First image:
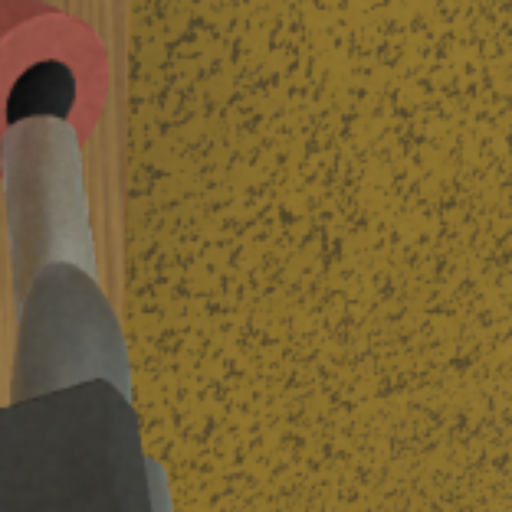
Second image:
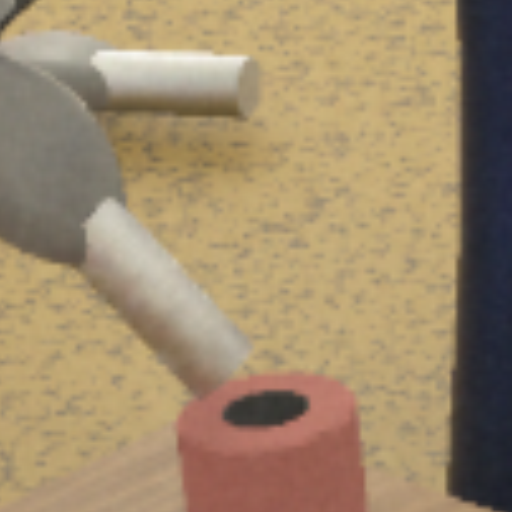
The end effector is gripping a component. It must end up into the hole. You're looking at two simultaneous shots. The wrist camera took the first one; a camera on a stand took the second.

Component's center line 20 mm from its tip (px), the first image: (60, 323)

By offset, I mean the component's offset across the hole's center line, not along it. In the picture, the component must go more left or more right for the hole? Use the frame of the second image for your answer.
More right

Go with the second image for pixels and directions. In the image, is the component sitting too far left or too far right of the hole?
Left
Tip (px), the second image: (225, 373)

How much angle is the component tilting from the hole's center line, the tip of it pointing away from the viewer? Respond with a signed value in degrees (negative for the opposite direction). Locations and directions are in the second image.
-11
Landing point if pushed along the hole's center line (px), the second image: (229, 408)
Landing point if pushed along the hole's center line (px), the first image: (15, 127)
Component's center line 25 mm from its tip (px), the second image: (36, 169)
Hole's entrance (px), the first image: (41, 100)
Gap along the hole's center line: 0.35 cm

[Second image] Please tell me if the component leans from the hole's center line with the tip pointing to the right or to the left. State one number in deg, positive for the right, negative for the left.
36

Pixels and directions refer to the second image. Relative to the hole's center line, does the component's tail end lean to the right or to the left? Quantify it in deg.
Left, 36 degrees
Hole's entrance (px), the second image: (265, 409)
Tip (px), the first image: (38, 140)
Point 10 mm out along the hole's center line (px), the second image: (253, 305)
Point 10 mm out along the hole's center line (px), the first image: (111, 139)

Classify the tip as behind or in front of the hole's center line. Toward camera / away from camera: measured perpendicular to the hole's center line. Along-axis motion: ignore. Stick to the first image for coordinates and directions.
In front

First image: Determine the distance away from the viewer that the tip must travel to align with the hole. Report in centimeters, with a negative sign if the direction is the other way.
0.11
